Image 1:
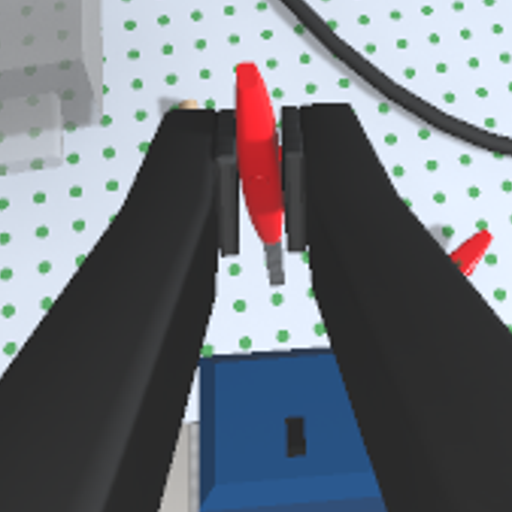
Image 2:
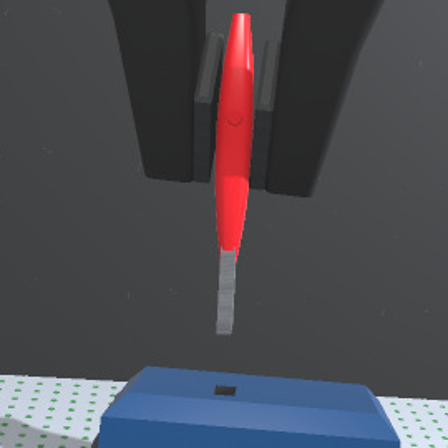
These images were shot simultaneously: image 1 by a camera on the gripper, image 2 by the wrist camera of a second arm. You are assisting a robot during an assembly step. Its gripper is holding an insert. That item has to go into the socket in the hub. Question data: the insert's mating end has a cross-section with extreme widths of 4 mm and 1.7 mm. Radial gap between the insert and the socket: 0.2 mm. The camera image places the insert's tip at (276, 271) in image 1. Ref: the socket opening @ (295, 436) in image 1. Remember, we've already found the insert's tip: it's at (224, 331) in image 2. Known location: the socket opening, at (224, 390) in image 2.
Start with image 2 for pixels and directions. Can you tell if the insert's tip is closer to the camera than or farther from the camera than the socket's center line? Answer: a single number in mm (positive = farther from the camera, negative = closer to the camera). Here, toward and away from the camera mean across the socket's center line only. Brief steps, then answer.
Image 2: tip at (224, 331), socket at (224, 390)
Image 1: tip at (276, 271), socket at (295, 436)
Let g be the gap along the axis, d the offset away from image 2's camera, and s the offset to the right in image 2
s ≈ -0.6 mm
In image 2 it looks 6.6 mm out along the axis: 0.98 g + 0.2 d = 6.6
In image 1 it looks 18.1 mm out along the axis: 0.38 g + 0.93 d + 0.02 s = 18.1
Solving: g = 3.0 mm, d = 18.2 mm
Answer: 18.2
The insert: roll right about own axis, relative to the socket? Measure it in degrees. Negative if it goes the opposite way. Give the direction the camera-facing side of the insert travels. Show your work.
Across its tip, its midline runs from (217, 331) to (231, 332)
Matched to the socket, that would run from (217, 331) to (231, 332)
So it's rolled about 0°
Answer: 0
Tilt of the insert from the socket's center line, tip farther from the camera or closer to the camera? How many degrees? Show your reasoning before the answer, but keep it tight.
If it were straight, the insert would be seen about 82° from end-on
It's seen about 82° from end-on
Its back end leans 82 - 82 = 0°
Answer: 0°
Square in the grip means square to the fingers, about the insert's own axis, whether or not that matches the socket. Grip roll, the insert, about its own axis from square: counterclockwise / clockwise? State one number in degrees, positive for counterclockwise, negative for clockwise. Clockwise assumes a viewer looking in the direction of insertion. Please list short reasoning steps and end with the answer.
Across its tip, its midline runs from (217, 331) to (231, 332)
Square in the fingers, that would run from (217, 331) to (231, 332)
So it's rolled about 0°
Answer: 0
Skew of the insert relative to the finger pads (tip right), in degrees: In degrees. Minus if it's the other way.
4
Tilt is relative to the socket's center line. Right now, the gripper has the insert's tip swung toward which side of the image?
Right
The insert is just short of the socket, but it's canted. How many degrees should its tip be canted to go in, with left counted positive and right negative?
+2°
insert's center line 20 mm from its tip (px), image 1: (262, 174)
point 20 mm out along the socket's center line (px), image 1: (290, 352)
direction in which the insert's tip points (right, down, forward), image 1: [0.01, 0.68, 0.73]
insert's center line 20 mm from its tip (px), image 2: (233, 159)
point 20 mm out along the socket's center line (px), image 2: (244, 183)
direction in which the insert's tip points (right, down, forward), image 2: [-0.05, 1.00, 0.01]
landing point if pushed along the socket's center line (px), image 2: (222, 357)
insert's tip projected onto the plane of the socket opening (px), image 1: (277, 283)
